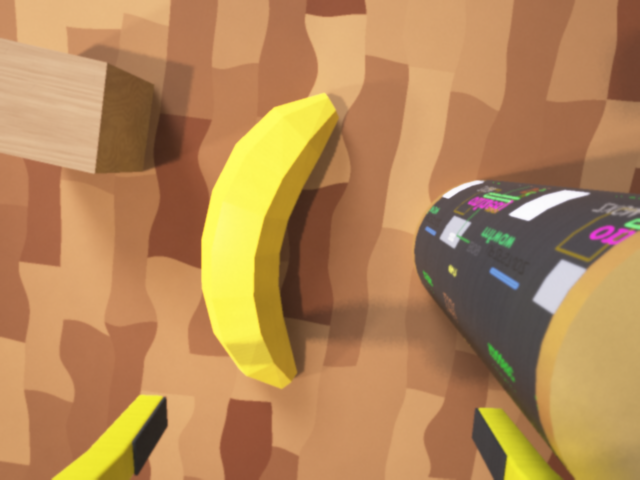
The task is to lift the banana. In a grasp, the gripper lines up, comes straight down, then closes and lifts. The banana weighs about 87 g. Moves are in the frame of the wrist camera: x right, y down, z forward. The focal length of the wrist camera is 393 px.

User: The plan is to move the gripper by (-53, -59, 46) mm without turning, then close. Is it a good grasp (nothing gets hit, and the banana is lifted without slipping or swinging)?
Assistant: Yes.

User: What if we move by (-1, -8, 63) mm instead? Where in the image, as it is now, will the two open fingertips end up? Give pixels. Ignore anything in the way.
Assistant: (213, 341) and (422, 348)

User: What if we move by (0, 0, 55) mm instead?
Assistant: (211, 361) and (428, 369)

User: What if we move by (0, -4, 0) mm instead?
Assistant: (167, 400) and (473, 411)

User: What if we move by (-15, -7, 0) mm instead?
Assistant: (124, 389) and (429, 401)

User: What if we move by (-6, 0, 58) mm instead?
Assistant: (200, 360) and (414, 367)
